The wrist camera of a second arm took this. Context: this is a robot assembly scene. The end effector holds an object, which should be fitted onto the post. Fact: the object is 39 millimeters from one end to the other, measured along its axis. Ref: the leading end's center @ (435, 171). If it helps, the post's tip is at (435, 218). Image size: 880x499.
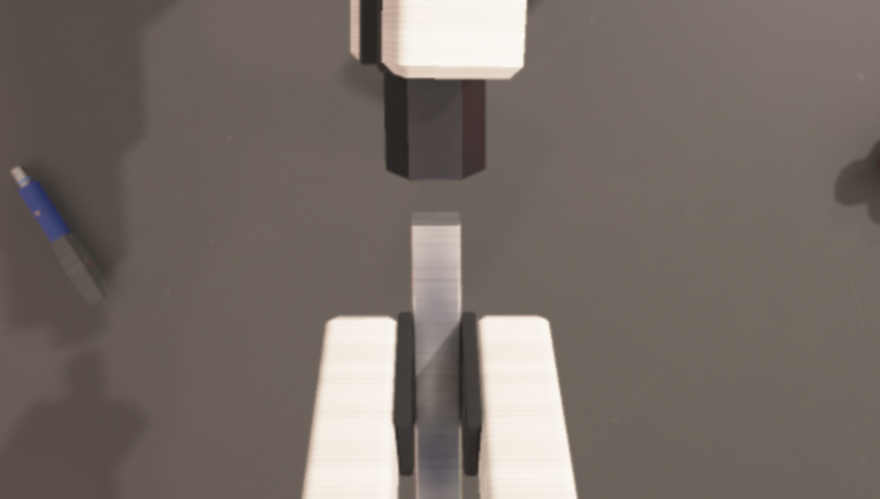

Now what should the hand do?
It's lined up and straight, so push it straight on.
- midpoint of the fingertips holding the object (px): (421, 68)
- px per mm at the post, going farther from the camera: 2.1
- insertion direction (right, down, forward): [0.01, 0.98, 0.18]
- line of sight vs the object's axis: 77.8°
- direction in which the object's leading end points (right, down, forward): [0.01, 0.98, 0.18]
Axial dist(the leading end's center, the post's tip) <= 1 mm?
no
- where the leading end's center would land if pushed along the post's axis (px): (436, 218)
